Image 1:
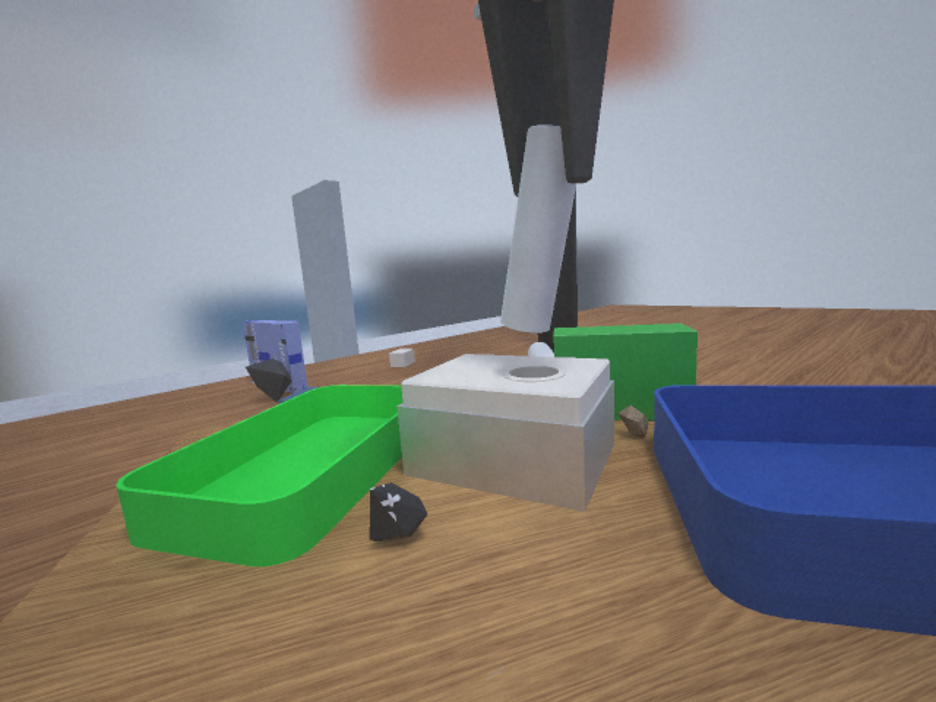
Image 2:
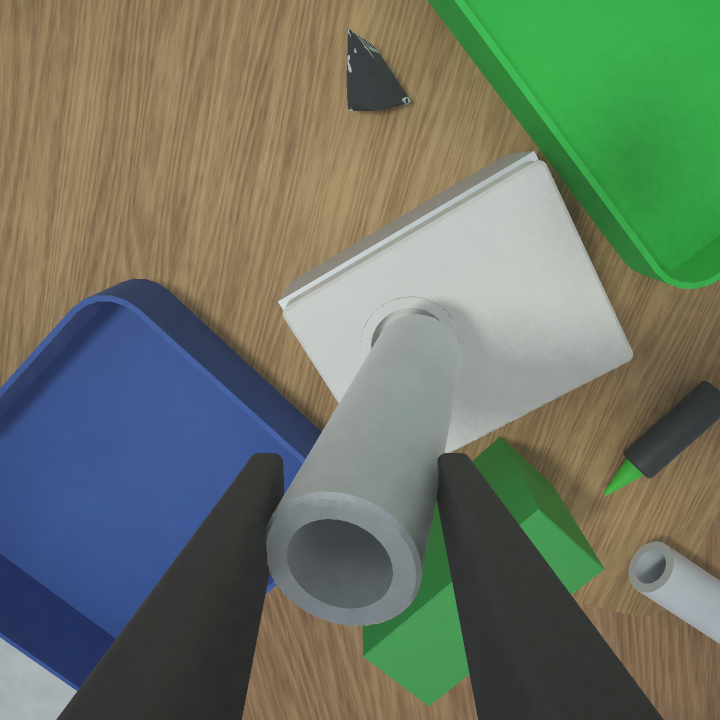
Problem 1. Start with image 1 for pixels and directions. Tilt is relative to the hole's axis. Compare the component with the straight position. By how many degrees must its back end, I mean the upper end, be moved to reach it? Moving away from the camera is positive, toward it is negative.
+8°

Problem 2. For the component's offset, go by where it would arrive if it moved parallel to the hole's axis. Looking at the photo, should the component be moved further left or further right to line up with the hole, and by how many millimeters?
Further right, 4 mm

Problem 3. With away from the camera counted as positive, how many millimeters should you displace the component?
3 mm

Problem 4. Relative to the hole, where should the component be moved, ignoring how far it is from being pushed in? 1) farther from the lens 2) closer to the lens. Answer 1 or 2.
1

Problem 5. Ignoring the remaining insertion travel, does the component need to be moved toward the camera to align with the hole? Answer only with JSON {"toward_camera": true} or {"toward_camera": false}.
{"toward_camera": false}

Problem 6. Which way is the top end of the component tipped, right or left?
It's tipped right.

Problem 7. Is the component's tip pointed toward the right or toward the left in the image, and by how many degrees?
Toward the left, 11°

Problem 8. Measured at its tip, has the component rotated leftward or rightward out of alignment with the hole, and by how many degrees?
Leftward, 11°
